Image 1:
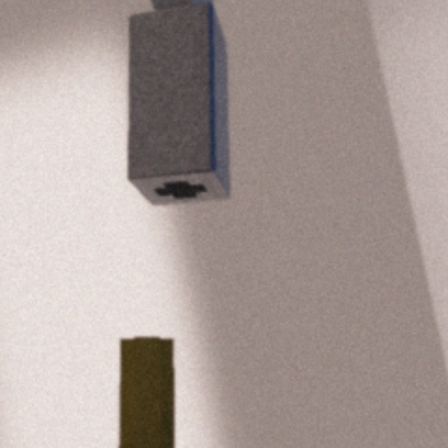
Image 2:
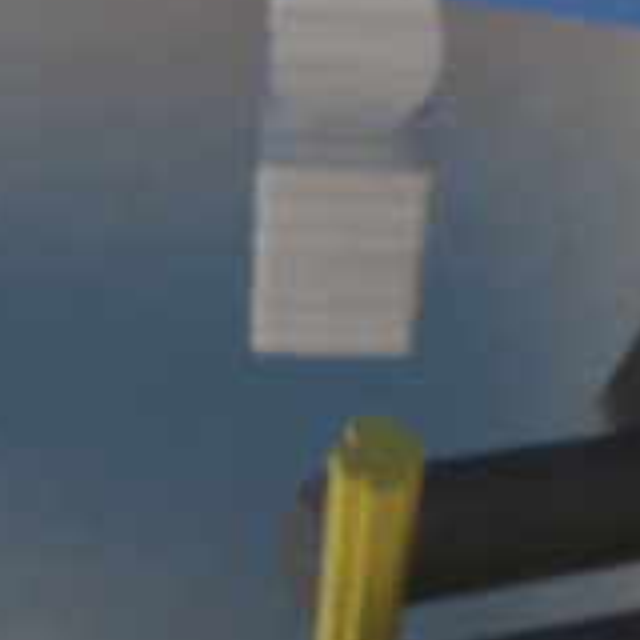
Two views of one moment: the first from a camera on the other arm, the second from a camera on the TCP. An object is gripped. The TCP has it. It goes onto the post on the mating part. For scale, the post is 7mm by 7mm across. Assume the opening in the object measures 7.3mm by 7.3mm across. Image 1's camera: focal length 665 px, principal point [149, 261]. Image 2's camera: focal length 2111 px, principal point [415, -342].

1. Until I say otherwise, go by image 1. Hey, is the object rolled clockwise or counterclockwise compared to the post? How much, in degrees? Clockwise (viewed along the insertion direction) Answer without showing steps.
clockwise, 15°

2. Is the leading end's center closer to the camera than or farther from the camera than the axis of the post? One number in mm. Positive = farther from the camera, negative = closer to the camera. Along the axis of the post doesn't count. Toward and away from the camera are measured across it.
3.6

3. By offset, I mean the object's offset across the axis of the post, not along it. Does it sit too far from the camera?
Yes.
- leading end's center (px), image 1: [180, 190]
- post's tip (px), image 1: [147, 339]
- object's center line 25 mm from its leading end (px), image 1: [179, 31]
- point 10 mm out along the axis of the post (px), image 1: [147, 263]
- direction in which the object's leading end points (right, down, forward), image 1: [-0.01, 0.97, -0.23]
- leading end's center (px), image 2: [333, 284]
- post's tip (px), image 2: [377, 454]
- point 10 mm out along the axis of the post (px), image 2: [384, 396]
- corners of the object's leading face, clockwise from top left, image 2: [258, 215], [409, 218], [411, 357], [252, 354]
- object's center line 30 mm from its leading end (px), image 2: [352, 56]
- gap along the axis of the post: 21.5 mm
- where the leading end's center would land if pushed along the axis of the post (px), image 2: [323, 416]
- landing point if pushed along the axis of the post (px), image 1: [181, 342]

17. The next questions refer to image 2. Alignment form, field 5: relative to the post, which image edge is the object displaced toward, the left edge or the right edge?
Left edge

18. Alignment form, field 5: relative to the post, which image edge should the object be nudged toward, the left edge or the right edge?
Right edge
